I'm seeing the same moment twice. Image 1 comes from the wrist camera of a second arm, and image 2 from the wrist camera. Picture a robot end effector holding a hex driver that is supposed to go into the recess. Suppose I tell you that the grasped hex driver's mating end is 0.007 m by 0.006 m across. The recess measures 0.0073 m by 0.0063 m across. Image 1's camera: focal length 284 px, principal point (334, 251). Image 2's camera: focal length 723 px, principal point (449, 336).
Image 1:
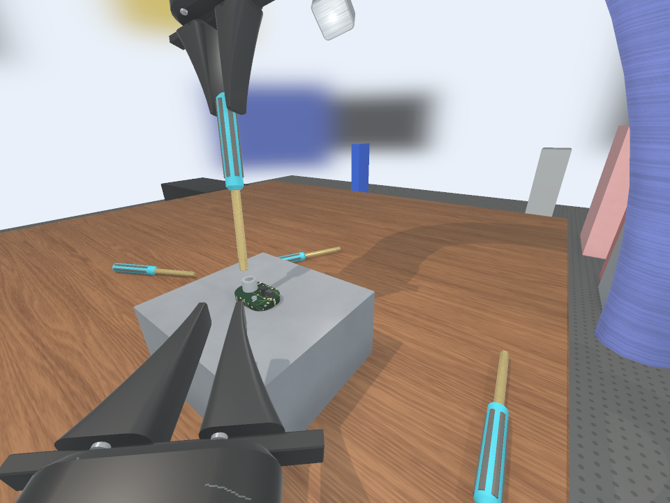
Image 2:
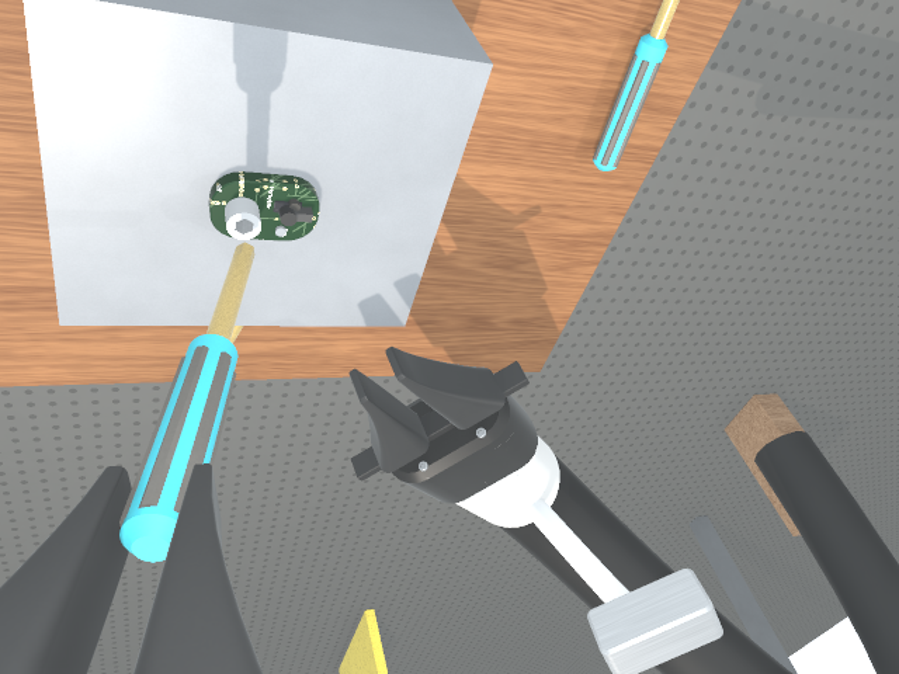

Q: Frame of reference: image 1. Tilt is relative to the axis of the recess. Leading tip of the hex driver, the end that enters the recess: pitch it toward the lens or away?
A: Away
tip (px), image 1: (244, 270)
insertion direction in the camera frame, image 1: [0.02, 0.92, 0.40]
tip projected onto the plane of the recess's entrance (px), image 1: (245, 280)
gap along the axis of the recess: 0.0097 m
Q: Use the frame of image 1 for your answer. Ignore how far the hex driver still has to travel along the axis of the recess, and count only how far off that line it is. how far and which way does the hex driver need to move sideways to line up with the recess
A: 2.6 mm right
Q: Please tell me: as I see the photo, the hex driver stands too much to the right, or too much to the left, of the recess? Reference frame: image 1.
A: Too much to the left
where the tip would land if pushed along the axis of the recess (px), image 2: (243, 233)
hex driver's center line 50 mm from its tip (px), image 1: (237, 208)
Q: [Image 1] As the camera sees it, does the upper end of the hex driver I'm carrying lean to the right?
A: Yes
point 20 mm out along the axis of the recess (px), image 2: (249, 262)
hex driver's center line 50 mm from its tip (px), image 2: (223, 322)
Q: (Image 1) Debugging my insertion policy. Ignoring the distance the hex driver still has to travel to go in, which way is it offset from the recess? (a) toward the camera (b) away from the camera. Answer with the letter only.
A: a
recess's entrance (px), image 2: (244, 226)
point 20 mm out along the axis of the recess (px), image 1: (245, 257)
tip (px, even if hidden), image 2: (245, 250)
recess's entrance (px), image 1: (248, 279)
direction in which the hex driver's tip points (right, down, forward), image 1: [0.08, 0.99, 0.09]
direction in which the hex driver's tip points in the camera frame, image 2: [-0.10, -0.53, 0.84]
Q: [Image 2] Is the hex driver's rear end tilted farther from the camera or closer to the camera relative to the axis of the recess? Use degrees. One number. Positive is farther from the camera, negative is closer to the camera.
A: -15
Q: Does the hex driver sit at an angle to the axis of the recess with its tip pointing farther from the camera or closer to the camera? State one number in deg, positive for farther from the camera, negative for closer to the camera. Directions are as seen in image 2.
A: +15
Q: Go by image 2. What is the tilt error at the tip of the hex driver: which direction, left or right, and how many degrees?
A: Right, 11°
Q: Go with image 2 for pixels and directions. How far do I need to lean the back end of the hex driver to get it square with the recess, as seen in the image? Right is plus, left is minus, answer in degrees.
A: 11°
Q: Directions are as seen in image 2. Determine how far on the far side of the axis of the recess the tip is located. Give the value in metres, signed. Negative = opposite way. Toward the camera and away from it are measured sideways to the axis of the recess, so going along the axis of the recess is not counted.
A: +0.0031
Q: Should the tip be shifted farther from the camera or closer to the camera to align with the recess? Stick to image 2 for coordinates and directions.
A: closer
